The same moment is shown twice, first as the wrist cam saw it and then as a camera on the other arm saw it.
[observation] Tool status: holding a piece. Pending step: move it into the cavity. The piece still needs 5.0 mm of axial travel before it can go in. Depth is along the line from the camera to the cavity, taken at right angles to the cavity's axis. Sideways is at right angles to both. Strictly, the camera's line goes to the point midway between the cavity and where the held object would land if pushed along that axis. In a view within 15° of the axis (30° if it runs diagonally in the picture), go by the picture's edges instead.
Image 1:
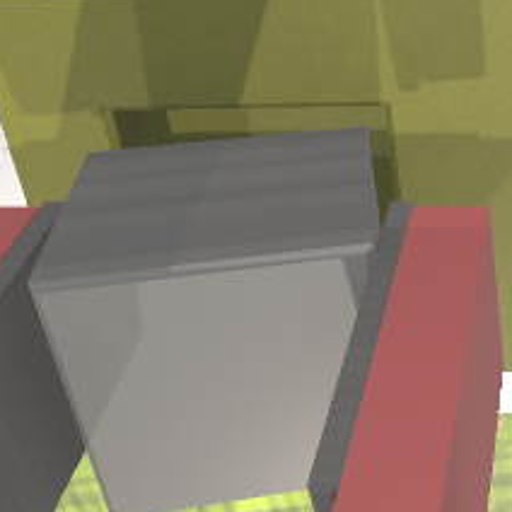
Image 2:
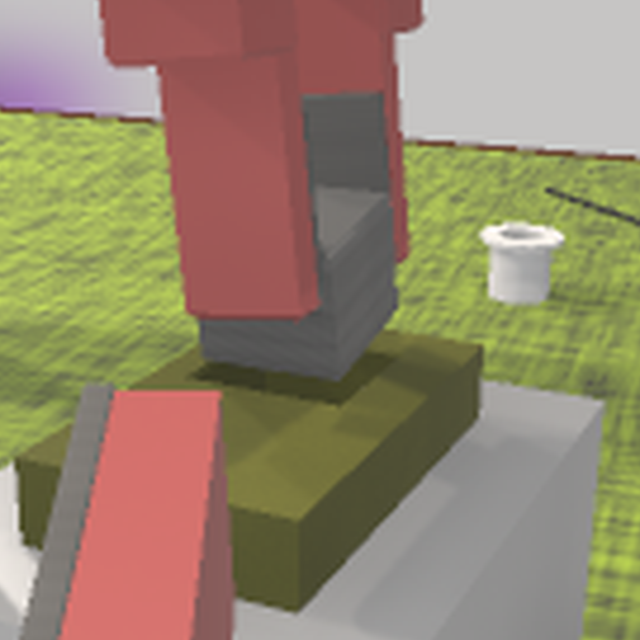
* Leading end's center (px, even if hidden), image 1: (255, 247)
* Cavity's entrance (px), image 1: (269, 227)
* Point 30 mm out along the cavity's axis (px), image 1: (171, 427)
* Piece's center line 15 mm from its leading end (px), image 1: (242, 340)
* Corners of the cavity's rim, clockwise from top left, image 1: (108, 113), (383, 108), (409, 327), (167, 333)
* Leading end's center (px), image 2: (302, 336)
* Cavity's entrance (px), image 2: (298, 364)
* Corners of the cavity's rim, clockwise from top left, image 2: (191, 376), (264, 329), (400, 352), (338, 404)
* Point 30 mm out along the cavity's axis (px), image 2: (299, 187)
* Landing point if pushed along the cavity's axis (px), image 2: (302, 364)
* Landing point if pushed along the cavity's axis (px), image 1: (267, 221)

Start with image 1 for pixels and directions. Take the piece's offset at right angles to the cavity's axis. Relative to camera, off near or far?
Near

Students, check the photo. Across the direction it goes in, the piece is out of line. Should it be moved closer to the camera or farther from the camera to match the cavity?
Farther

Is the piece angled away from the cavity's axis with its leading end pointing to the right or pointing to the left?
Left

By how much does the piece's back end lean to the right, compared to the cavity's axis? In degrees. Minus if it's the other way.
10

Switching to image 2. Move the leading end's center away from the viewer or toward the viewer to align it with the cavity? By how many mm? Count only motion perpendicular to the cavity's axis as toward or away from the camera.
Away, 0.3 mm
